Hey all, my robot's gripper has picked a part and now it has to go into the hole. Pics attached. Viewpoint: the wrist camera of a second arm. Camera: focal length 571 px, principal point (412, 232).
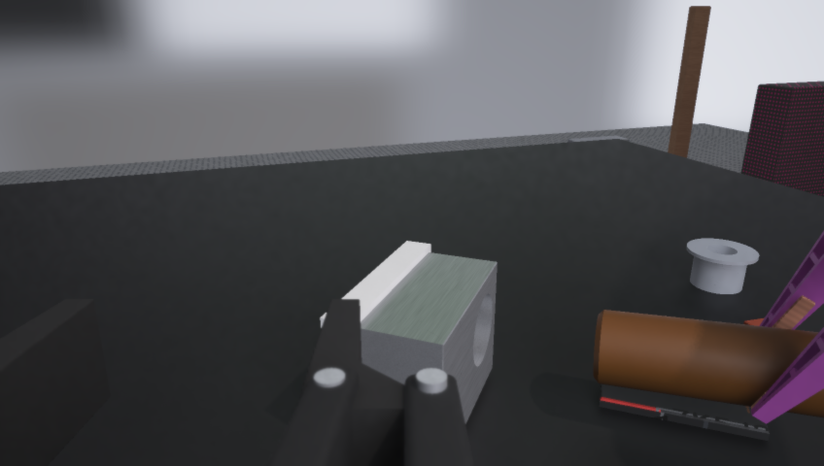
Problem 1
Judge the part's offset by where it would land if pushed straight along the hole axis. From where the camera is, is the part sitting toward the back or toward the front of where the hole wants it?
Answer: back

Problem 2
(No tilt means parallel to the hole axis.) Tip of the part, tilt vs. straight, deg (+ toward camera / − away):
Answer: -1.9°

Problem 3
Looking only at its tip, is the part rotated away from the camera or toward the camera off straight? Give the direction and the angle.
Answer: Away from the camera, 1.9°

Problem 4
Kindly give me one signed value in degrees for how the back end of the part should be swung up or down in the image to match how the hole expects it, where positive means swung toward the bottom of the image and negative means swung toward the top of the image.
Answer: +3.1°

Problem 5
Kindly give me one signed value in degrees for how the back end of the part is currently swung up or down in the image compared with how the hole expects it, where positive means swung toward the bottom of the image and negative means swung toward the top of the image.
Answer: -3.1°

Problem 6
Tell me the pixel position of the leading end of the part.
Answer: (596, 345)

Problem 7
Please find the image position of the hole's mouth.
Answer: (483, 329)

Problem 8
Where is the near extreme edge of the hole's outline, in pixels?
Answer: (475, 328)

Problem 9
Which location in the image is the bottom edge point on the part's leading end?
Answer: (594, 377)

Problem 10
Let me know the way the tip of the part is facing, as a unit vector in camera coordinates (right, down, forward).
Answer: [-0.93, -0.06, 0.37]

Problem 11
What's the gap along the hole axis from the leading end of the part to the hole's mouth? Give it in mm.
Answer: 44.7 mm

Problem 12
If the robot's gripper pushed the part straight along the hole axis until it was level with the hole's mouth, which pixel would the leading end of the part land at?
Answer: (485, 325)
